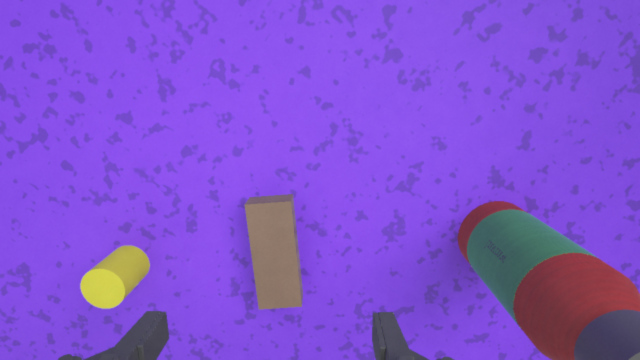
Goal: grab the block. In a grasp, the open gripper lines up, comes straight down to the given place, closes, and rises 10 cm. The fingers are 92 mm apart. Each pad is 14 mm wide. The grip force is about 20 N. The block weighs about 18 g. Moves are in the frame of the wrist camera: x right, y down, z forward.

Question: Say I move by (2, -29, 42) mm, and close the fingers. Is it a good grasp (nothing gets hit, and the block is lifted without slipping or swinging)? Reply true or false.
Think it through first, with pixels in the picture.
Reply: Open fingertips: (201, 244) and (365, 245)
Their height above the table: 4 mm
Way in: clear.
The fingers overlap it by 10 mm from their tips.
Width at the pads: 24 mm
Once gripped, the pads press on it head-on.
Weight: about 18 g
Center of mass: (275, 252), 3 mm horizontally from the middle of where it's gripped
The pads can hold that.
Answer: true

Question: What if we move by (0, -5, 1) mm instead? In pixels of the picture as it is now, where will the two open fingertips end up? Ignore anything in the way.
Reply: (168, 313) and (371, 314)
